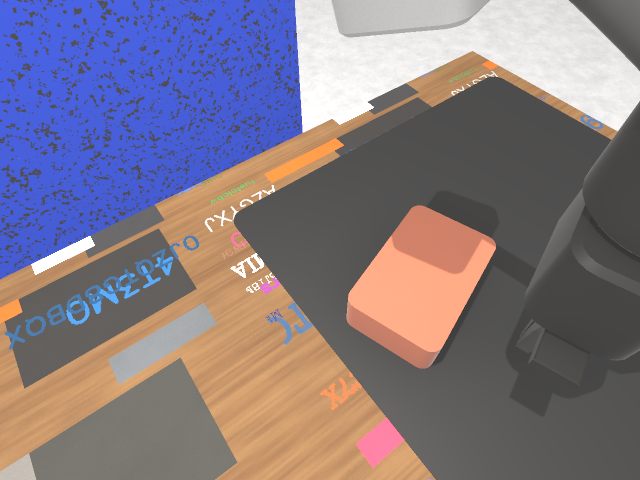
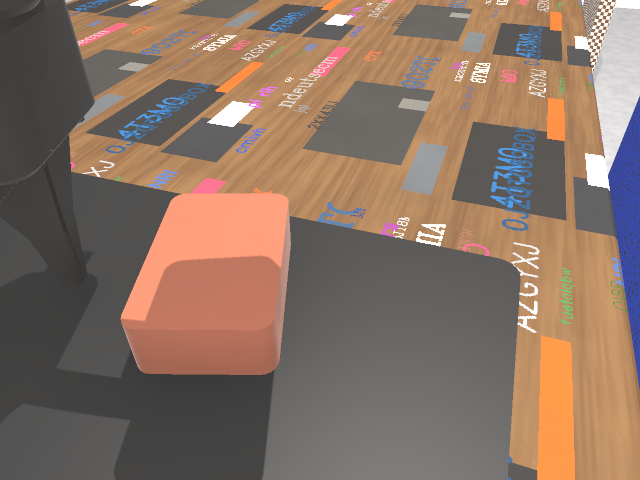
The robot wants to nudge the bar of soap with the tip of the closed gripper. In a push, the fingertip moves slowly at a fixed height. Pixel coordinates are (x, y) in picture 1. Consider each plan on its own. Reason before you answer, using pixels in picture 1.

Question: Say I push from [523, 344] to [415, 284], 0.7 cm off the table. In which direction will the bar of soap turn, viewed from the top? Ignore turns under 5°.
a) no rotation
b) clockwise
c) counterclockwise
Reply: Center of mass: [420, 280]
Looking along the push, its line passes 0.1 cm left of the center of mass.
That leaves almost no lever to turn it.
Answer: a

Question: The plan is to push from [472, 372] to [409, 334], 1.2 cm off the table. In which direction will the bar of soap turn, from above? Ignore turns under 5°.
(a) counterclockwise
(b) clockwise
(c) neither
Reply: Center of mass: [420, 280]
Looking along the push, its line passes 3.3 cm left of the center of mass.
Pushing on the left turns it clockwise.
Answer: b

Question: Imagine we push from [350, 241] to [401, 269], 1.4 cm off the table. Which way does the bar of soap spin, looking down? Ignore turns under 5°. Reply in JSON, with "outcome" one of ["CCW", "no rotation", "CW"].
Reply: Center of mass: [420, 280]
The line of the push goes through the center of mass.
That leaves almost no lever to turn it.
Answer: {"outcome": "no rotation"}
